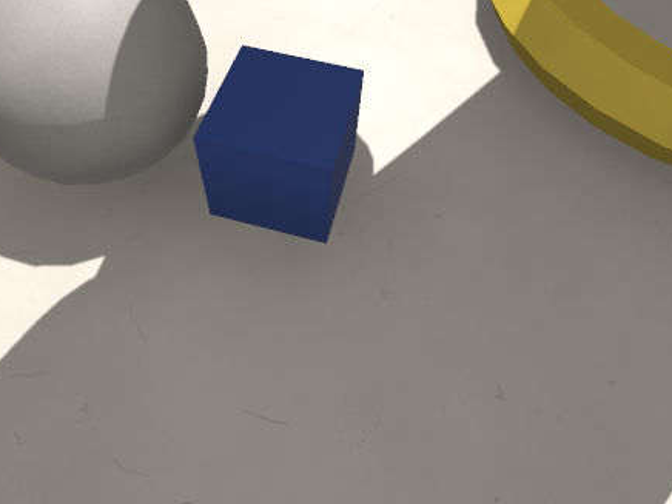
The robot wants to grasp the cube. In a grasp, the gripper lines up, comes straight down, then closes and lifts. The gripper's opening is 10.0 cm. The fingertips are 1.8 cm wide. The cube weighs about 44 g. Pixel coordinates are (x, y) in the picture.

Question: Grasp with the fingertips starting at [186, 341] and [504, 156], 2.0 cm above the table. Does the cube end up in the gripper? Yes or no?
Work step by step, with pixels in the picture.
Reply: Way in: clear.
Between the pads: nothing. They close 0.4 cm to the side of it.
Answer: No
